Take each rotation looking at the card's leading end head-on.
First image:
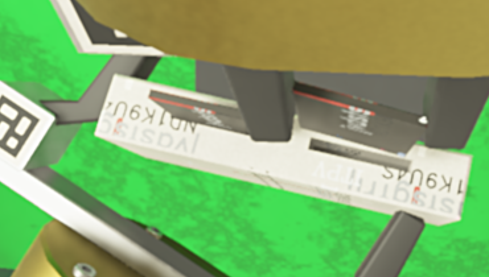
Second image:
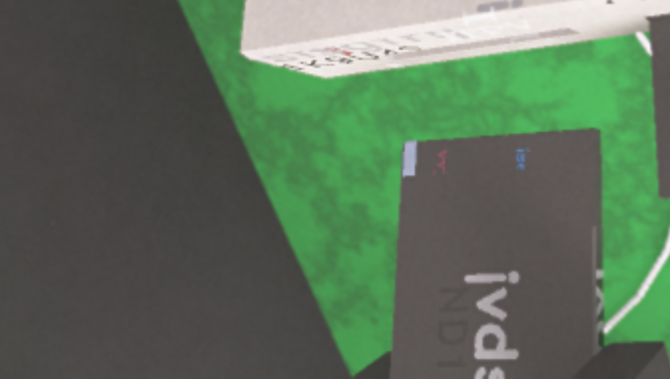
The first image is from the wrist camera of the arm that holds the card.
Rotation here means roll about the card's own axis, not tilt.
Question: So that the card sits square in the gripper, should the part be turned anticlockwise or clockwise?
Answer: Clockwise
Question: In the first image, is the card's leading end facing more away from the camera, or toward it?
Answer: Away
